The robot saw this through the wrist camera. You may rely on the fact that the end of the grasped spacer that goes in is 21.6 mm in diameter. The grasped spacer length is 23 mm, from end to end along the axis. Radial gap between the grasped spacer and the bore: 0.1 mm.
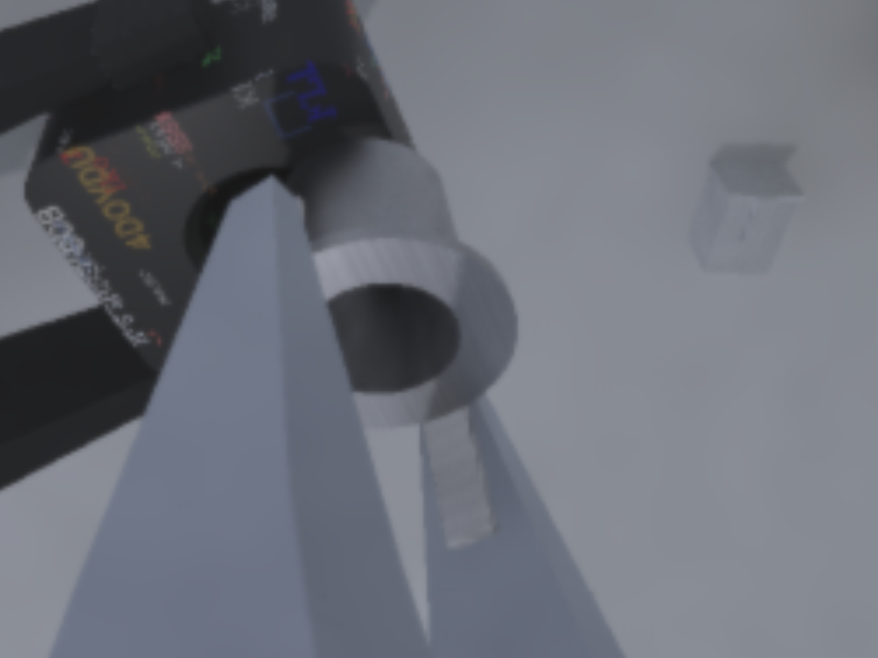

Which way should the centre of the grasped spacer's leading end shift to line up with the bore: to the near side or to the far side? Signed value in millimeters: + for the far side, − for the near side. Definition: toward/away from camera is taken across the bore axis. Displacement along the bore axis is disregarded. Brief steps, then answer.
Leading end at (362, 206), bore at (275, 238)
Gap along the axis ≈ 3.7 mm
Pushed straight in, it lands at (358, 187)
Its miss has a component of 42.6 px to the near side
Scale that way ≈ 5.53 px/mm
Offset = 42.6 / 5.53 = 7.7 mm
=> 7.7
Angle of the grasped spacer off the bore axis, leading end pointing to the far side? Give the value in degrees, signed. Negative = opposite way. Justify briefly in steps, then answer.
If it were straight, the grasped spacer would be seen about 42° from end-on
It's seen about 40° from end-on
Its tail end leans 42 - 40 = 2° to the near side, so its leading end points to the far side
=> 2
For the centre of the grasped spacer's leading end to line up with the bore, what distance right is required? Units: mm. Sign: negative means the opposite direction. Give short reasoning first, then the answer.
Leading end at (362, 206), bore at (275, 238)
Gap along the axis ≈ 3.7 mm
Pushed straight in, it lands at (358, 187)
Its miss has a component of 87.8 px right
Scale that way ≈ 7.31 px/mm
Offset = 87.8 / 7.31 = 12.0 mm
=> -12.0
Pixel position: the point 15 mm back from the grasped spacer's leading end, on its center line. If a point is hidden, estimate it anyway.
(374, 289)
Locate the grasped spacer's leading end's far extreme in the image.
(366, 267)
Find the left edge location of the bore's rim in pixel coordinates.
(199, 245)
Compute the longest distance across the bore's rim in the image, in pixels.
156
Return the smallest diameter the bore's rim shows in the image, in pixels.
116
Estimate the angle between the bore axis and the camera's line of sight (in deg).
43
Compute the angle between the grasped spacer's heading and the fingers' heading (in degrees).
2
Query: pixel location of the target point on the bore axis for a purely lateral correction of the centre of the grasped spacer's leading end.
(276, 257)
